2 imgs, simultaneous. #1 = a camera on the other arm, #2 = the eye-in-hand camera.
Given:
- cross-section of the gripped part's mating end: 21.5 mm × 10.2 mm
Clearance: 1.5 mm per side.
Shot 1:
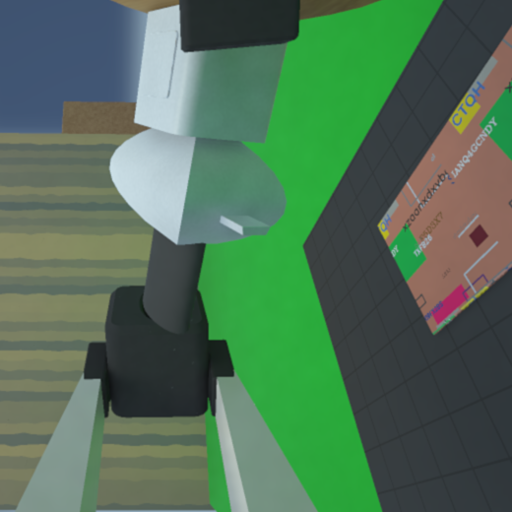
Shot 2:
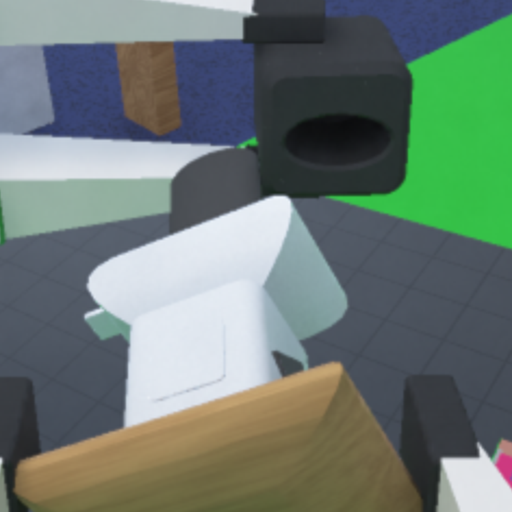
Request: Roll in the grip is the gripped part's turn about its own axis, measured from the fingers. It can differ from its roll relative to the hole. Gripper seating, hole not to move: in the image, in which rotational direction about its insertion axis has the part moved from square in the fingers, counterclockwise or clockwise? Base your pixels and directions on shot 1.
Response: Counterclockwise
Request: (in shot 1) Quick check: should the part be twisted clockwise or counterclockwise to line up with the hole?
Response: clockwise
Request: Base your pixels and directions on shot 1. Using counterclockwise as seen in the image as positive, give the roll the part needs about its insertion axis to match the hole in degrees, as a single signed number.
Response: -25
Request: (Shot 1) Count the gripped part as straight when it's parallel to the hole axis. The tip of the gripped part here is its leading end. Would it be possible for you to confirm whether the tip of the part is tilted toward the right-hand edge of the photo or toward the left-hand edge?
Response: It is tilted toward the left-hand edge.
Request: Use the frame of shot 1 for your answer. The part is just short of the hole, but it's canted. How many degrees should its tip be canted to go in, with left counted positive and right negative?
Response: -10°
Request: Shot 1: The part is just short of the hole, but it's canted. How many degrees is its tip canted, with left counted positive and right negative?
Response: +10°
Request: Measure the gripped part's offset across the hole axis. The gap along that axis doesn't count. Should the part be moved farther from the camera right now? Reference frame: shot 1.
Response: Yes
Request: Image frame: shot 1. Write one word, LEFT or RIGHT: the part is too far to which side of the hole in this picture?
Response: RIGHT
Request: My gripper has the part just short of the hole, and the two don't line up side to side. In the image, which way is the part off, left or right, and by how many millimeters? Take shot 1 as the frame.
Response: Right, 1.3 mm
